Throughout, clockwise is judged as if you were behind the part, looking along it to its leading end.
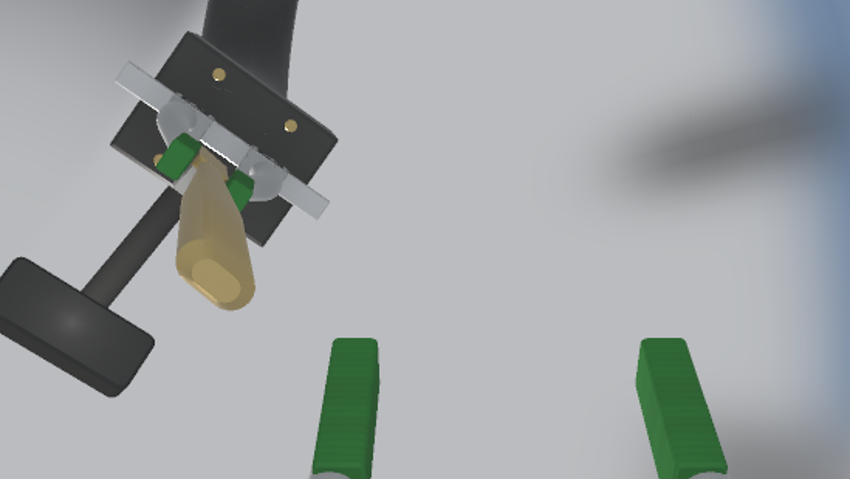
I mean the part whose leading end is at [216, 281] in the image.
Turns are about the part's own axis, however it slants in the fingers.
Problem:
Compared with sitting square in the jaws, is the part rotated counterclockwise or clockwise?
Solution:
counterclockwise
